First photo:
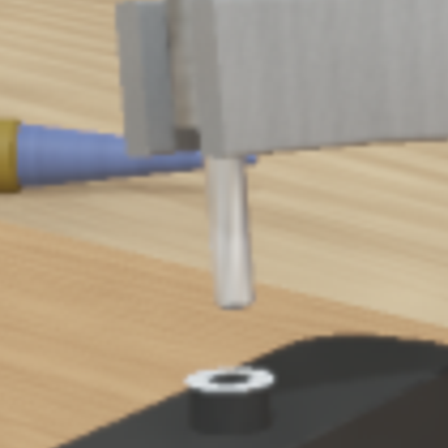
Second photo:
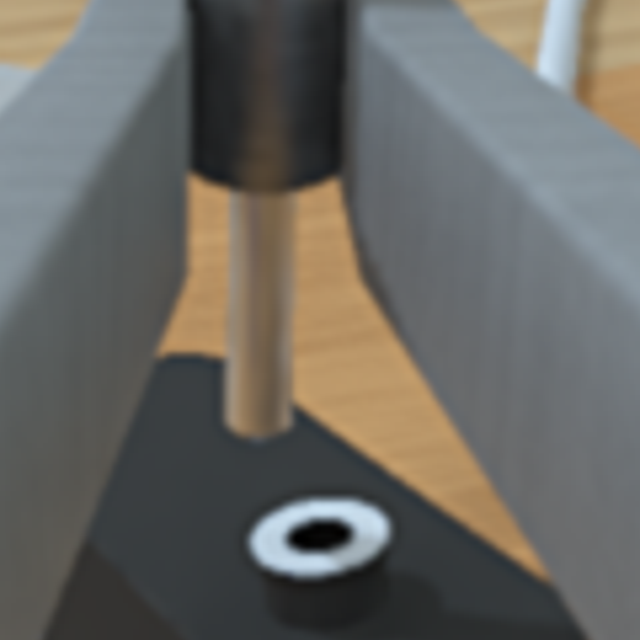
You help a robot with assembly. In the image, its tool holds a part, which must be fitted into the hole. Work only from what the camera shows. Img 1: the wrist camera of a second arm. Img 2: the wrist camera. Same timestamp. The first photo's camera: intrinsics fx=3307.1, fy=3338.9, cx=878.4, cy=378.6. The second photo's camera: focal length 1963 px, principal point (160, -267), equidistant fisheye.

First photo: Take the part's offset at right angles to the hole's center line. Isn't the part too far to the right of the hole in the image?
Yes
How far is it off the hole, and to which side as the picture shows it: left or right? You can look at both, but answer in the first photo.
0.7 mm to the right
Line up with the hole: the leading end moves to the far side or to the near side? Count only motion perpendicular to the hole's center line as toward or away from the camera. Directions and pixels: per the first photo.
Far side
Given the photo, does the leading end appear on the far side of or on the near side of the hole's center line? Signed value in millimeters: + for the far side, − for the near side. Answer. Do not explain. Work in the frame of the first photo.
-3.0
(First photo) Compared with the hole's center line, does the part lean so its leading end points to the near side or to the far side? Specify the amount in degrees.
Near side, 7 degrees
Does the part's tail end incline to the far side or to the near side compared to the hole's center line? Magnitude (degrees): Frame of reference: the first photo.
Far side, 7 degrees
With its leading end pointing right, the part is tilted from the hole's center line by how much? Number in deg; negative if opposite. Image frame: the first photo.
2
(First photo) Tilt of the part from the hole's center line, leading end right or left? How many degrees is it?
Right, 2 degrees
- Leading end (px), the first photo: (235, 308)
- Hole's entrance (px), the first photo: (230, 379)
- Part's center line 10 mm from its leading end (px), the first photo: (227, 205)
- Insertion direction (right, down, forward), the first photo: [-0.02, 0.97, 0.25]
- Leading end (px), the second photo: (258, 427)
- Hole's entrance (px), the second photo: (319, 536)
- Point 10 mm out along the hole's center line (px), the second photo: (303, 400)
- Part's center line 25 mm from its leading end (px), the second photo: (266, 50)
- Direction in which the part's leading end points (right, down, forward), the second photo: [0.00, 0.98, 0.18]
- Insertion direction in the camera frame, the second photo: [0.13, 0.98, 0.14]
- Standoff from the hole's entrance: 7.9 mm
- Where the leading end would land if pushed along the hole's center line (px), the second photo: (272, 533)
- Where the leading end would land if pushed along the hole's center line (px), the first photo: (237, 387)
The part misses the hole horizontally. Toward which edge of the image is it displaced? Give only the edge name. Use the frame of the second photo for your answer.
left
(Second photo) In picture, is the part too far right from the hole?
No
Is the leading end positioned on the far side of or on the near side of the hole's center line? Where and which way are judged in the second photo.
Far side
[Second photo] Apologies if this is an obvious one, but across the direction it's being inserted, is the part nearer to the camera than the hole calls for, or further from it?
further
